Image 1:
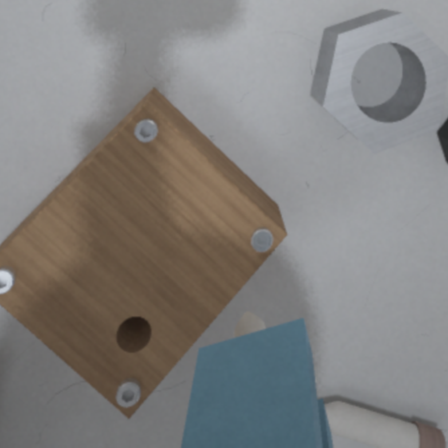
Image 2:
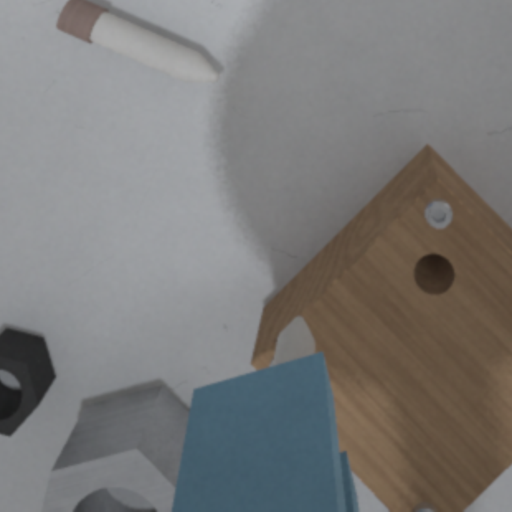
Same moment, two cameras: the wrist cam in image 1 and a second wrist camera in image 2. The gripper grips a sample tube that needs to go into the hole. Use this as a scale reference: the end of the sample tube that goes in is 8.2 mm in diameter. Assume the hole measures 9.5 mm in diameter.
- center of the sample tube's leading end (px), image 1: [247, 315]
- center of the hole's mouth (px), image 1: [133, 334]
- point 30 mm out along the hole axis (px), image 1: [115, 425]
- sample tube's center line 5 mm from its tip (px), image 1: [249, 326]
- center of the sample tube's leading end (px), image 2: [299, 320]
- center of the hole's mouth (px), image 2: [434, 274]
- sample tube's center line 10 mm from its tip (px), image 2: [294, 354]
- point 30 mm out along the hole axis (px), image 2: [453, 368]
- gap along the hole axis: 8 mm
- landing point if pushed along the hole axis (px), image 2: [302, 297]
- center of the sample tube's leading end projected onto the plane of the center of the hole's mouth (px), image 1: [245, 297]
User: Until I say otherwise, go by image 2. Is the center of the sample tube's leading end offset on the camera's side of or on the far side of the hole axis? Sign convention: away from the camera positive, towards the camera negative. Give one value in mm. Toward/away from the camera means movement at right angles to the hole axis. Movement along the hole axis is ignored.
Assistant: 6
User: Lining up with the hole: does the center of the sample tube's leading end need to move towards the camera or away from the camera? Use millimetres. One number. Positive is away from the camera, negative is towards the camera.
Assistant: -6
